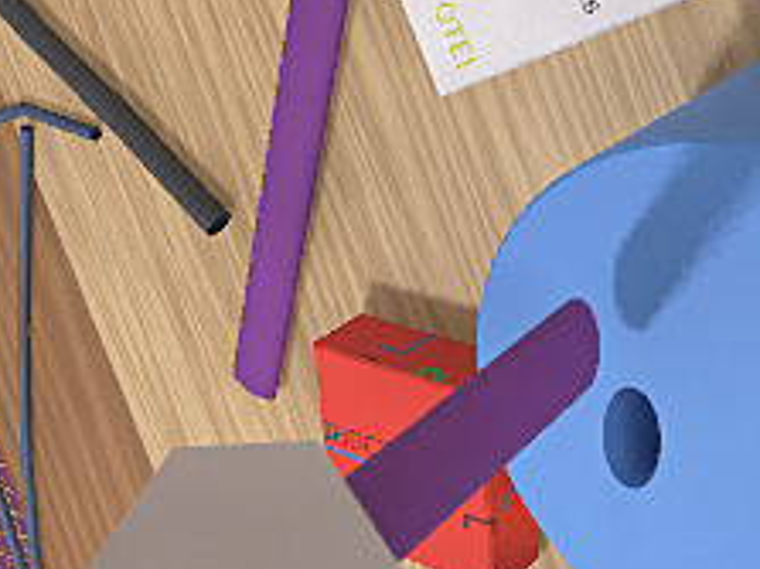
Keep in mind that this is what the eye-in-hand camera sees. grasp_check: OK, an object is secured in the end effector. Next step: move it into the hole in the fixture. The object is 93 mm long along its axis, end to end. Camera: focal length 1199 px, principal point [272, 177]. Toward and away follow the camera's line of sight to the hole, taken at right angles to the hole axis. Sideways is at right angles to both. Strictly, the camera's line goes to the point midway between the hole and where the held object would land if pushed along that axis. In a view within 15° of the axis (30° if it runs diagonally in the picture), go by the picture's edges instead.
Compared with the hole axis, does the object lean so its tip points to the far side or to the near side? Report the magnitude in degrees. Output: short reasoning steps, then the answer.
Tip at [576, 347]
30 mm back along its center line: [416, 483]
If it were straight, that would be at [406, 479]
The difference has a component of 5.1 px to the near side
At about 7.12 px/mm, that's 5.1 / 7.12 = 0.7 mm
Its back end leans asin(0.7 / 30) = 1° that way, so its tip points to the far side
=> 1 deg to the far side

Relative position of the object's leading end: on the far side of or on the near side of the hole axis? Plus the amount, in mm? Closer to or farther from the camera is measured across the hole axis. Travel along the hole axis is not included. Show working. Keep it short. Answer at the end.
Tip at [576, 347], hole at [631, 438]
Gap along the axis ≈ 8.1 mm
Pushed straight in, it lands at [613, 318]
Its miss has a component of 68.4 px to the near side
Scale that way ≈ 6.83 px/mm
Offset = 68.4 / 6.83 = 10.0 mm
=> 10.0 mm to the near side

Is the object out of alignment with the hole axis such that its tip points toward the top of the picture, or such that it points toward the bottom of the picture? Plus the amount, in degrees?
2 deg up

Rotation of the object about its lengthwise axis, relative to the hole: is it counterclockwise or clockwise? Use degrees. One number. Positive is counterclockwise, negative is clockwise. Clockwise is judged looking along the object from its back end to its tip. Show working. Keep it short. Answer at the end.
Across its tip, its midline runs from [553, 339] to [600, 355]
Matched to the hole, that would run from [553, 339] to [600, 355]
So it's rolled about 0°
=> 0

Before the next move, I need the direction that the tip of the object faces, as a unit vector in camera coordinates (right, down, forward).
[0.66, -0.31, 0.69]

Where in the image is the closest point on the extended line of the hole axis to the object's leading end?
[595, 471]
